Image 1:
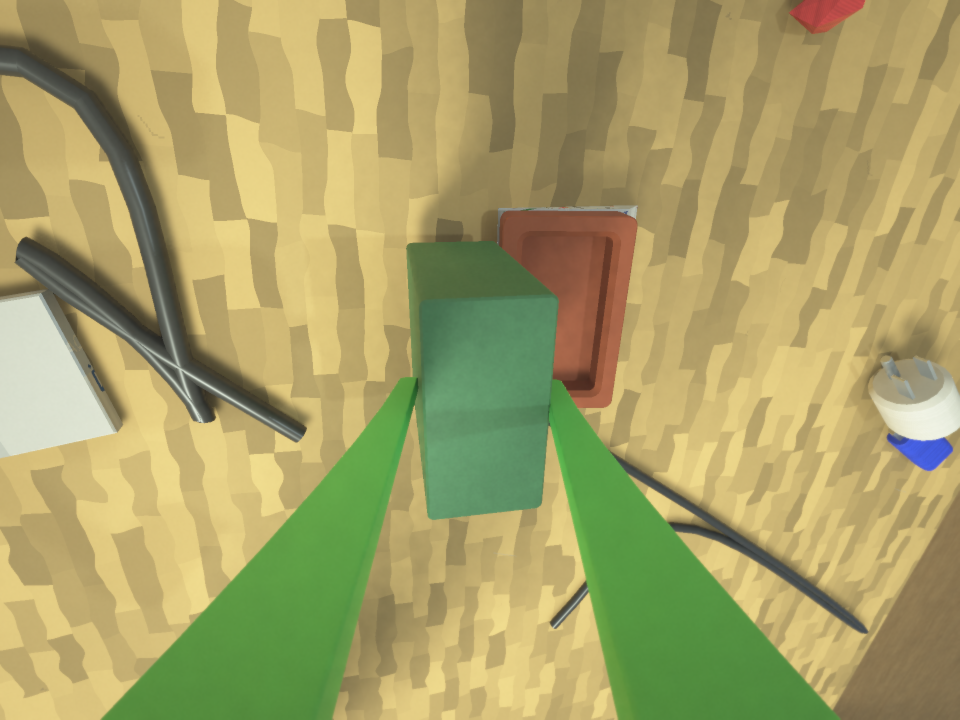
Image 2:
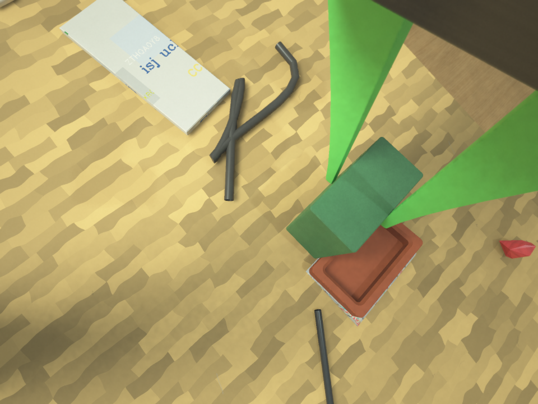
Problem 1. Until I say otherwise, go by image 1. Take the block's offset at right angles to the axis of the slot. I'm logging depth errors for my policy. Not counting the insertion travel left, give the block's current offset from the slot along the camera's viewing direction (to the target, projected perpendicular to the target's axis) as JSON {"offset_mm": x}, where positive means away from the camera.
{"offset_mm": -11}
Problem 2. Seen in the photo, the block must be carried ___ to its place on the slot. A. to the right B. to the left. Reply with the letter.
A
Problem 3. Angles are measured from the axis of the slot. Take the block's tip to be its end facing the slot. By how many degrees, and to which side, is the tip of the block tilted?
8° to the left
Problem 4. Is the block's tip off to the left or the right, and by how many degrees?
The left, 8°
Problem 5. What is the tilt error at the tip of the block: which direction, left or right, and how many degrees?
Left, 8°
